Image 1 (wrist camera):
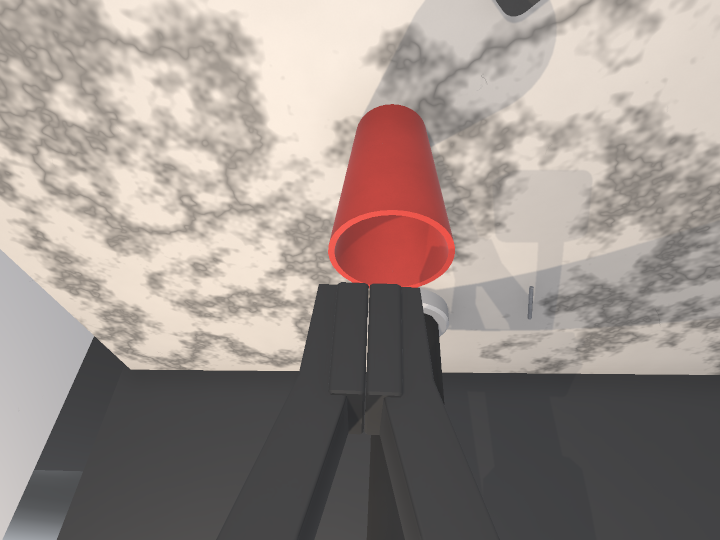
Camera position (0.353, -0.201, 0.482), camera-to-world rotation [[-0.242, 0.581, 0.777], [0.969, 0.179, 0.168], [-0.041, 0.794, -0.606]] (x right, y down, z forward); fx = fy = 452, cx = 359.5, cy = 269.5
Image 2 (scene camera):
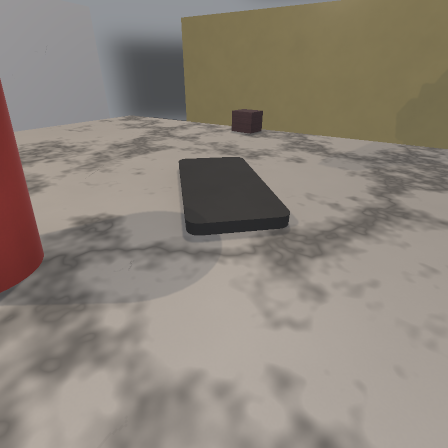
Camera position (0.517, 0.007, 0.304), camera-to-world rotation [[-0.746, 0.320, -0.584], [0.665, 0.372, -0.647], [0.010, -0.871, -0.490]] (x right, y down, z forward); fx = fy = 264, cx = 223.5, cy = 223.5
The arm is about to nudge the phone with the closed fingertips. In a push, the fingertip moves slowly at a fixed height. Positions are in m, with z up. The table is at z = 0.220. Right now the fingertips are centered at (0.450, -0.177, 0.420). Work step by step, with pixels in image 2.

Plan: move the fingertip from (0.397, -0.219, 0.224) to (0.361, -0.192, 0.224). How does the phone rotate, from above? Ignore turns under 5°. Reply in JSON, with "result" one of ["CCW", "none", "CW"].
Center of mass: (221, 185)
Path: (160, 169) to (206, 168)
Looking along the push, its line passes 0.046 m left of the center of mass.
Pushing on the left turns it clockwise.
Answer: {"result": "CW"}
